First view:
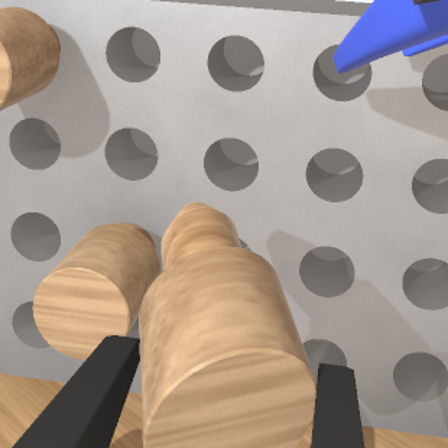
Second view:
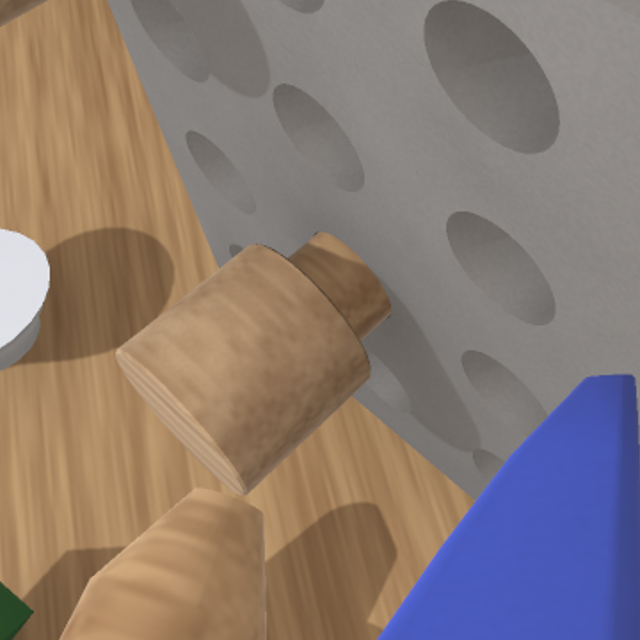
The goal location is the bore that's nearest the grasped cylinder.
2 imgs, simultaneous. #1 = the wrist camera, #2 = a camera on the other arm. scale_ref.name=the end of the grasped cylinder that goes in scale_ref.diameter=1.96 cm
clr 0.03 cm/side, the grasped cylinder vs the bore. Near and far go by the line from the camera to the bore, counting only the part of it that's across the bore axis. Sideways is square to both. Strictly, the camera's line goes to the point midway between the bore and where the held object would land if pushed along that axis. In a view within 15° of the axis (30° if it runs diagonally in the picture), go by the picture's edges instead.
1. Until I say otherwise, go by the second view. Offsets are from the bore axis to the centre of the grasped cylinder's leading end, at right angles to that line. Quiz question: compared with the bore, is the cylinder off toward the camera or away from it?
Toward it
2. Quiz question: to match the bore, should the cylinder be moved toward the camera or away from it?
Away from it
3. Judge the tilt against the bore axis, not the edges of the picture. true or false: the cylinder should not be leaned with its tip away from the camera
true
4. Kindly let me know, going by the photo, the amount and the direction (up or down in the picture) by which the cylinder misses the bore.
Up, 2.1 mm
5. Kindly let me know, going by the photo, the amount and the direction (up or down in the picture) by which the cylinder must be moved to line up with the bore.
Down, 2.1 mm
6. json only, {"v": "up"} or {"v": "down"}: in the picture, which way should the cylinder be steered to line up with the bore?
{"v": "down"}
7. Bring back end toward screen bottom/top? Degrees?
Toward screen top, 24°
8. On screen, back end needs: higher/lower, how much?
Higher, 24°
